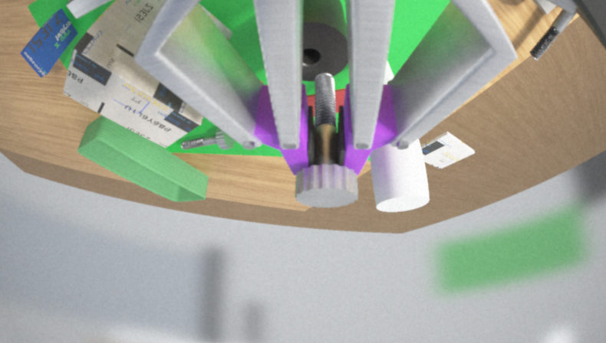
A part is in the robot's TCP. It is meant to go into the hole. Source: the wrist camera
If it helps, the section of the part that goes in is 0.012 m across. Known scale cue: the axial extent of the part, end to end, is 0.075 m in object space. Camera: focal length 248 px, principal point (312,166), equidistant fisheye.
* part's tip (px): (324,79)
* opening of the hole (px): (309,57)
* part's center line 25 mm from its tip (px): (325,111)
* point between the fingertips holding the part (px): (325,154)
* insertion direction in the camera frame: [0.00, -0.90, 0.43]
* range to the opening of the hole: 15.1 cm
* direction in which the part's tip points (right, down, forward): [0.01, -0.90, 0.44]
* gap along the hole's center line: 7 mm
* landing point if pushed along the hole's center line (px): (324,72)
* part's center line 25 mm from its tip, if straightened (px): (325,111)
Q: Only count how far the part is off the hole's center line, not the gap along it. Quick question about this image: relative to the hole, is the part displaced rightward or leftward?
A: It's displaced rightward.
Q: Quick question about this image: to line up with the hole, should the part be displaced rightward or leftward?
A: It should be displaced leftward.
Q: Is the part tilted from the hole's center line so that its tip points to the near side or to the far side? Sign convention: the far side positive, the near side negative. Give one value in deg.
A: 0
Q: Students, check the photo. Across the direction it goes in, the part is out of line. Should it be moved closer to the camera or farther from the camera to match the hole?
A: Closer
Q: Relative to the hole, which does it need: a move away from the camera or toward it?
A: toward
